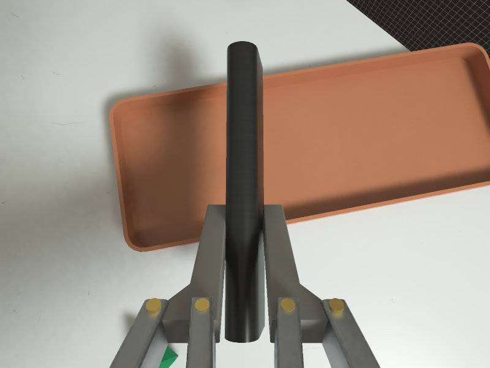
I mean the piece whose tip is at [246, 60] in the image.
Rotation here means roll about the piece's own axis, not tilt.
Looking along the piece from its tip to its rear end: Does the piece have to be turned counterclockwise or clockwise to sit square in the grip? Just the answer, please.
counterclockwise
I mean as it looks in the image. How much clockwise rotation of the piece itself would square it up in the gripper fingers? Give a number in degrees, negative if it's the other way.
10.4
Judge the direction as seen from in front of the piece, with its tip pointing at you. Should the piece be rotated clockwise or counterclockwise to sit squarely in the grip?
counterclockwise
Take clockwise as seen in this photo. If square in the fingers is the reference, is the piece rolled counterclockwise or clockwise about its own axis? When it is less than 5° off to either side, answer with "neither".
counterclockwise
